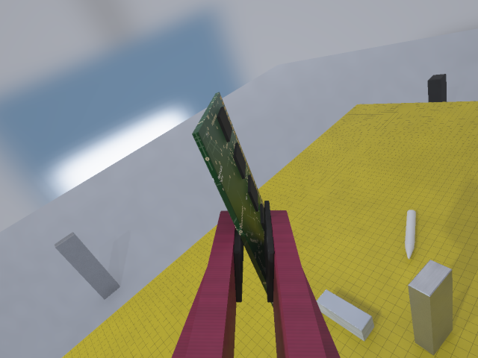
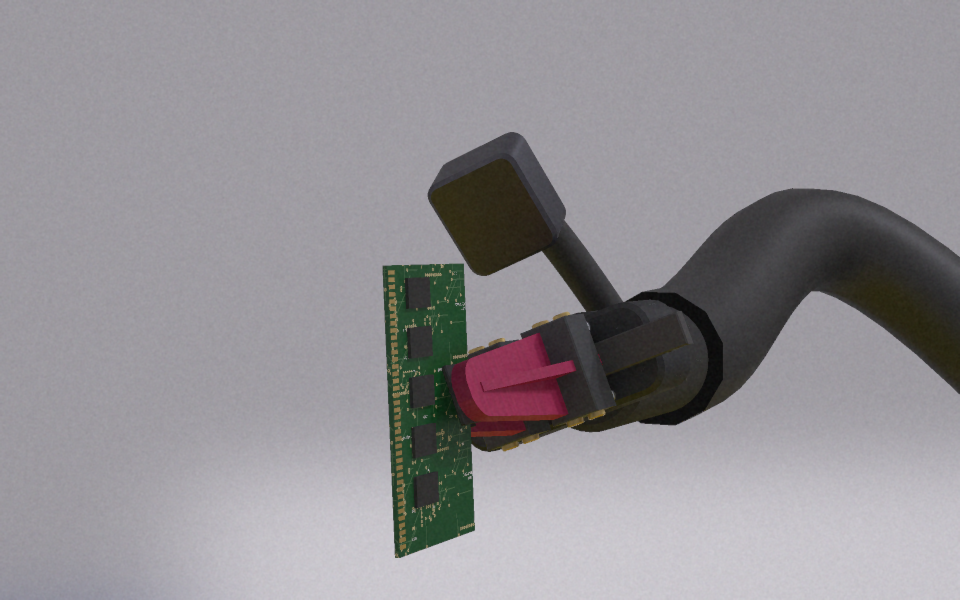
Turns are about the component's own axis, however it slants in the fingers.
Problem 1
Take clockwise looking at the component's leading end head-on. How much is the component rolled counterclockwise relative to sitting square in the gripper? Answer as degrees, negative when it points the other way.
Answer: -18.8
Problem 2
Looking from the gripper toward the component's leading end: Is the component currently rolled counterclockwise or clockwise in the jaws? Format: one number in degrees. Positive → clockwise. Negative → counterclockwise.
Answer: -18.8
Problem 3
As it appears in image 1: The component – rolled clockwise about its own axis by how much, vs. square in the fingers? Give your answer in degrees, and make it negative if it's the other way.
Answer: -18.8
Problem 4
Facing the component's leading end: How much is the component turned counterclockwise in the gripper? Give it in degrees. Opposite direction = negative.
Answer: -18.8
